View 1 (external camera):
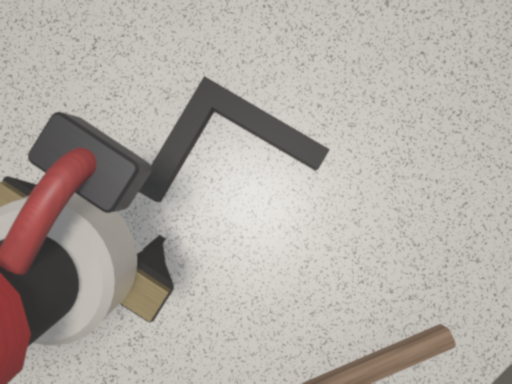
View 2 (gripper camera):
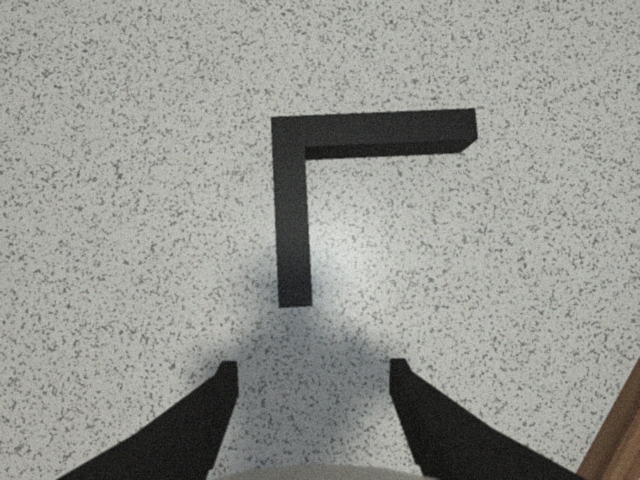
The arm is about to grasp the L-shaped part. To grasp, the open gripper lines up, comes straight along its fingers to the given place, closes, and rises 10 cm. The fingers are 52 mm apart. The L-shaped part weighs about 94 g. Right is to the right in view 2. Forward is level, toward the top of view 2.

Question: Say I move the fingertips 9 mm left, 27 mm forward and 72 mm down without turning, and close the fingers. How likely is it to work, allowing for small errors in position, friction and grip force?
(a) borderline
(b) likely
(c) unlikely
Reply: a

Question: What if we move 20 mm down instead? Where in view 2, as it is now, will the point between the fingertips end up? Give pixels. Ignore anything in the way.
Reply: (314, 360)

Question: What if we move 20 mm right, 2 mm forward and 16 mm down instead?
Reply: (365, 359)

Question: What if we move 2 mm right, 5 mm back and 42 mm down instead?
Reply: (318, 360)

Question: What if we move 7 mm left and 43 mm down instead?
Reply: (298, 348)
